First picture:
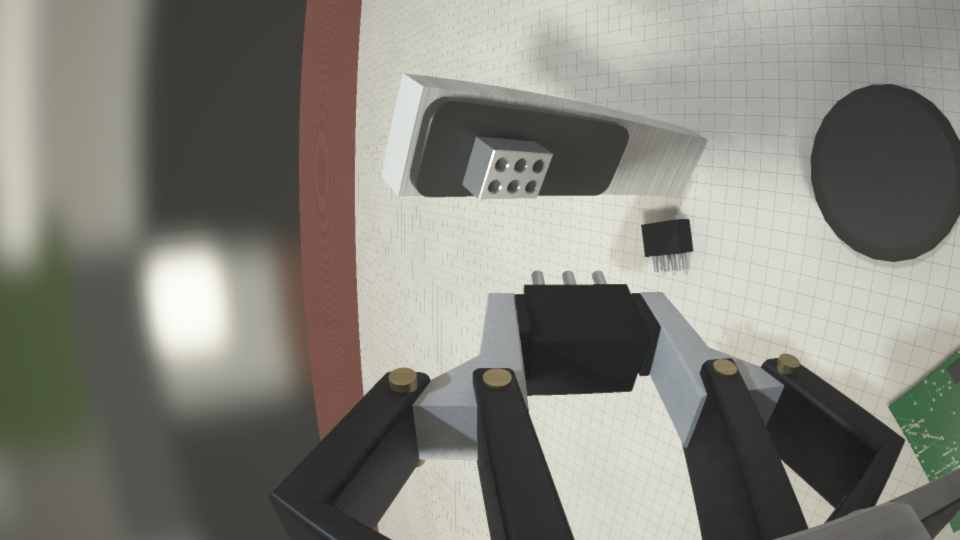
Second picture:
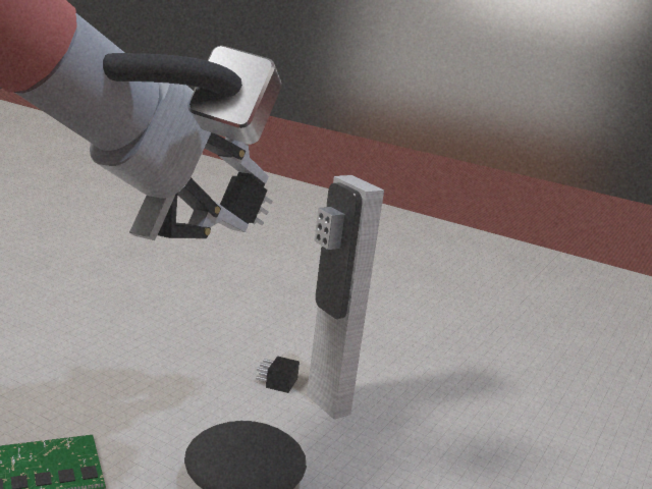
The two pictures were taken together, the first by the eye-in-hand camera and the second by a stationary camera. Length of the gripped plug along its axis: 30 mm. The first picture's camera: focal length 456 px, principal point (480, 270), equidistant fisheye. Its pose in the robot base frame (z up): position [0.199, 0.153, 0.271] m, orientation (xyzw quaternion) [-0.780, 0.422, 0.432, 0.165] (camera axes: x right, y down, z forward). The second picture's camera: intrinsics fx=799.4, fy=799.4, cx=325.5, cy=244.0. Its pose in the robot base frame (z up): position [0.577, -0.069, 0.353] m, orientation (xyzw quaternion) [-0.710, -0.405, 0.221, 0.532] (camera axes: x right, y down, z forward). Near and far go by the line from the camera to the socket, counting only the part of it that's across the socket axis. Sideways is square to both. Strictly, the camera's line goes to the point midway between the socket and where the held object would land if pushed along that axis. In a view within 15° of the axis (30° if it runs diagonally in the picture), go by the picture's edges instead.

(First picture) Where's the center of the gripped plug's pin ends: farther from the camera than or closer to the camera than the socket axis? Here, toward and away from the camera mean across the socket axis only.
closer
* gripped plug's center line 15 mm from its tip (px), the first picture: (575, 325)
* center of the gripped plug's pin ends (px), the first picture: (566, 287)
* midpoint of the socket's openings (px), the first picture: (517, 176)

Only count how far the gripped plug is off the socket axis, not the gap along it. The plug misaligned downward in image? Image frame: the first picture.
Yes

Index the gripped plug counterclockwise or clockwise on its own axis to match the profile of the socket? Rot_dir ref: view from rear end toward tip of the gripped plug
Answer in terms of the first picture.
clockwise

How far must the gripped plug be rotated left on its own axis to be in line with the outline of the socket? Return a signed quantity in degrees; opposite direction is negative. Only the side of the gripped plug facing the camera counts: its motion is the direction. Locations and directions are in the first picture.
-15.7
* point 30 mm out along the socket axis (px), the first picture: (575, 223)
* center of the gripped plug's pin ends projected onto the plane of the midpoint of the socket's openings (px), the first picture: (477, 201)
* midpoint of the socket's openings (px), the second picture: (322, 228)
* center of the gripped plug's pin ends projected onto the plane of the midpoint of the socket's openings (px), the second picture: (317, 207)

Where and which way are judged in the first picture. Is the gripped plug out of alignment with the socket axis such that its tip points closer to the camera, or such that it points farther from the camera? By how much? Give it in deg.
28.4° farther

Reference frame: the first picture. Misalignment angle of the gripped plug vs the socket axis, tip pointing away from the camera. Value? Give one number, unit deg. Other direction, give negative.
28.4
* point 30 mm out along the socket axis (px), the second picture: (287, 232)
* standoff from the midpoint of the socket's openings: 4.5 cm
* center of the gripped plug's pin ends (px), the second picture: (262, 212)
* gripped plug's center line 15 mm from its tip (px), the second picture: (247, 202)
